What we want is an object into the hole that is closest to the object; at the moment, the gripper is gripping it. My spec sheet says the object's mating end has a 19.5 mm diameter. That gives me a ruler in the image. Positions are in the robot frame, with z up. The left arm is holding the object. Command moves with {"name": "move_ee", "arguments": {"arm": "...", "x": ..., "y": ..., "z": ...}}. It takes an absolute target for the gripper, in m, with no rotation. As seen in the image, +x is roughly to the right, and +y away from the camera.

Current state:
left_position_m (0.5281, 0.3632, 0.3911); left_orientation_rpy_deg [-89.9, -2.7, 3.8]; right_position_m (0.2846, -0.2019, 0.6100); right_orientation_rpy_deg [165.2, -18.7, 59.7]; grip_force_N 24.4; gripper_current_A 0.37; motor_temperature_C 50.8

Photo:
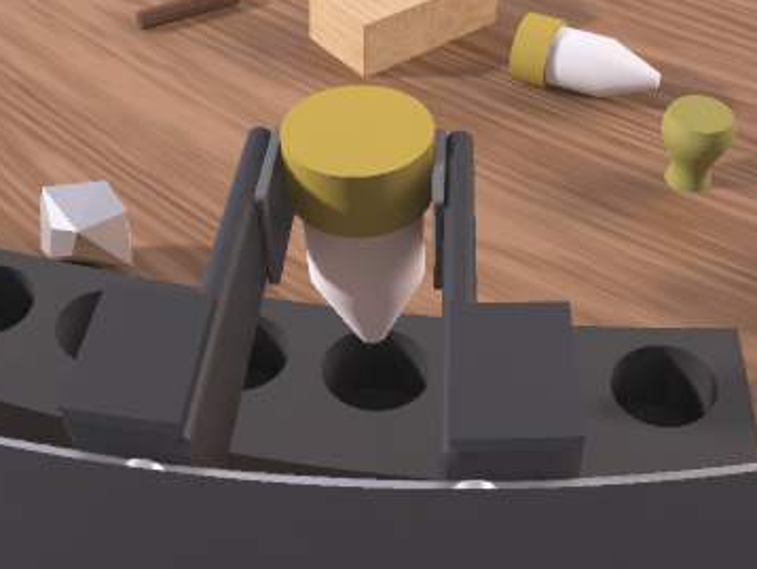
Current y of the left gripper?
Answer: 0.3632 m
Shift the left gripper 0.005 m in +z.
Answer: {"name": "move_ee", "arguments": {"arm": "left", "x": 0.5281, "y": 0.3632, "z": 0.3961}}
